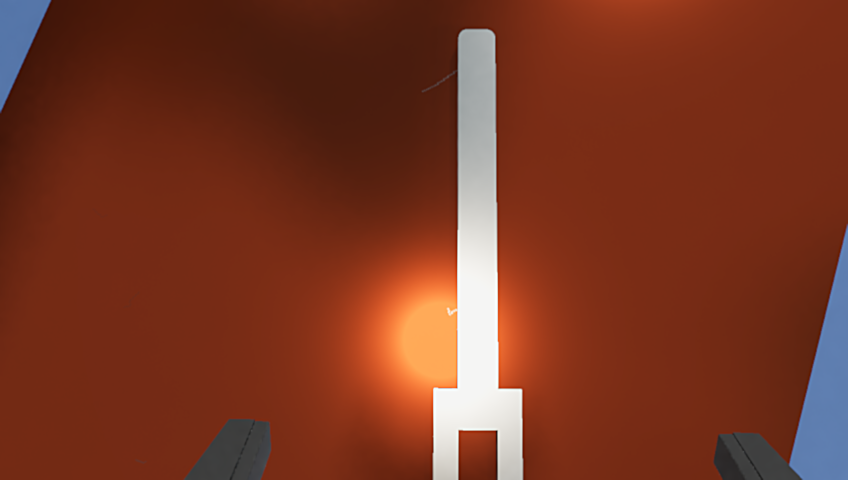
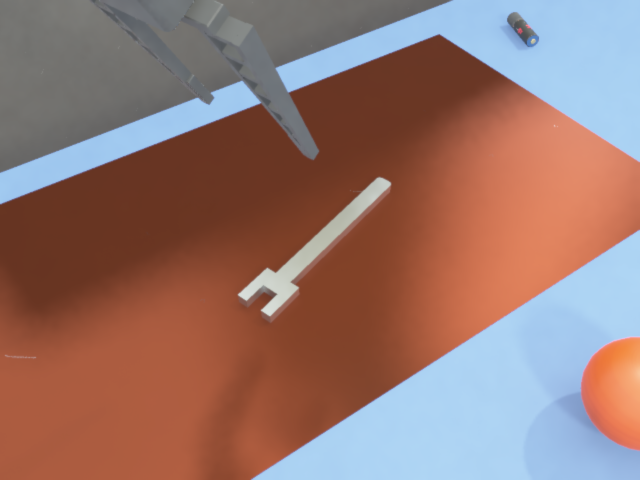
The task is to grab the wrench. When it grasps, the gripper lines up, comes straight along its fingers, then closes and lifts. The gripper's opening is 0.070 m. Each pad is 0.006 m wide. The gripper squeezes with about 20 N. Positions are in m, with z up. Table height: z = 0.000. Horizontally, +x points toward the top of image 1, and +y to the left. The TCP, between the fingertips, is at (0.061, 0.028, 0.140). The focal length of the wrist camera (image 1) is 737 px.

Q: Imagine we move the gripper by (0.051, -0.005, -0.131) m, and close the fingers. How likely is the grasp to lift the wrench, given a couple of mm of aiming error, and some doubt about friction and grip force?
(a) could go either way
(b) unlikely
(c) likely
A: b

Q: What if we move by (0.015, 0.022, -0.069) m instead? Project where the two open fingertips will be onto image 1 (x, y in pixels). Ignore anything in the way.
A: (244, 349) and (519, 356)

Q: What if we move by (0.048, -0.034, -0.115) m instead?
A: (457, 249) and (675, 254)
